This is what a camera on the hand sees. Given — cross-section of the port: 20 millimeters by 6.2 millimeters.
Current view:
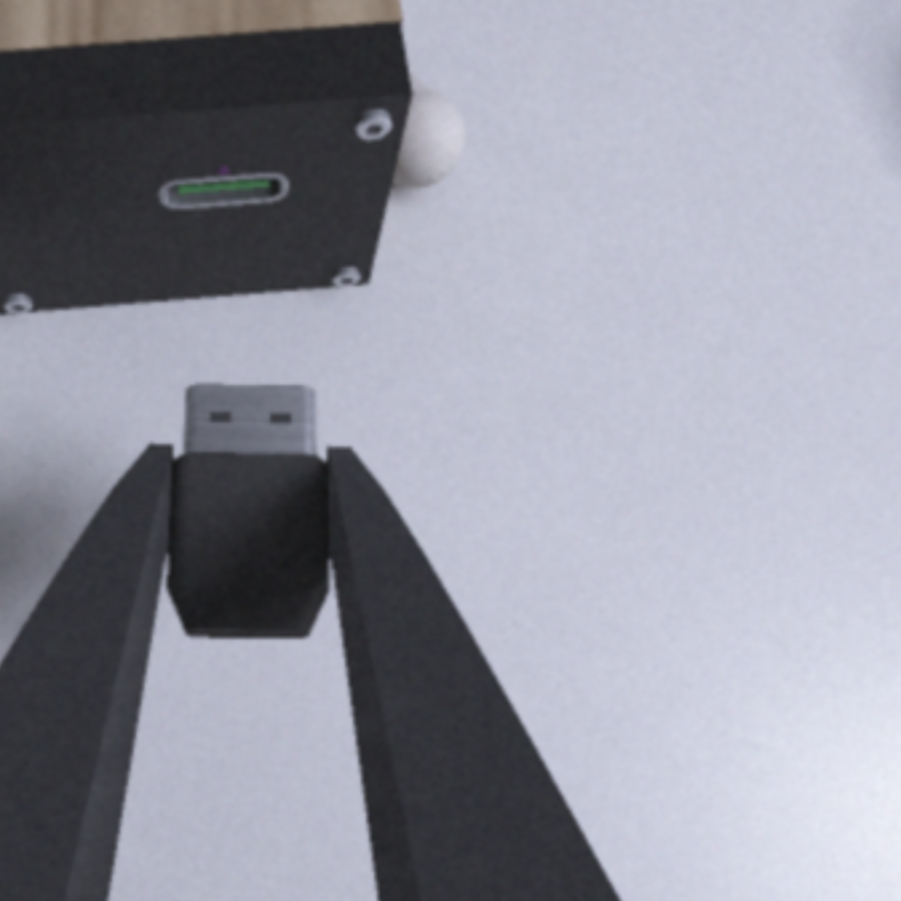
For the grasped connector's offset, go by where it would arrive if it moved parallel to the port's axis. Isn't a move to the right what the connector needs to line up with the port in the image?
No
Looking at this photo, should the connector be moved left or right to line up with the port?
It should be moved left.
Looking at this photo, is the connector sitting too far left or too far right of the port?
It's sitting too far right.
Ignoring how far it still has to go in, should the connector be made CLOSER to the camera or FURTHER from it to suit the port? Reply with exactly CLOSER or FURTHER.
FURTHER
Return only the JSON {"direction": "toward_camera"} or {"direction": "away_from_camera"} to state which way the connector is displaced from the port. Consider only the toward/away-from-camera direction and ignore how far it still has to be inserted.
{"direction": "toward_camera"}
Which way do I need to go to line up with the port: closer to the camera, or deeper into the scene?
Deeper into the scene.
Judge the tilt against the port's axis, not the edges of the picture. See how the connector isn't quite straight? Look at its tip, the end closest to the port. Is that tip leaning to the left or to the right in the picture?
Right
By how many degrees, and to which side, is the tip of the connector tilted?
6° to the right
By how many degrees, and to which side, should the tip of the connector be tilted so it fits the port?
6° to the left
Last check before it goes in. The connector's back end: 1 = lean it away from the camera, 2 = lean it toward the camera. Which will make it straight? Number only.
1
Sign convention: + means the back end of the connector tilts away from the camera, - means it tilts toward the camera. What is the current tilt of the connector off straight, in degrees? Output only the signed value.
-4
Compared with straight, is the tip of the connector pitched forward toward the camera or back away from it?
The tip is pitched back away from the camera.
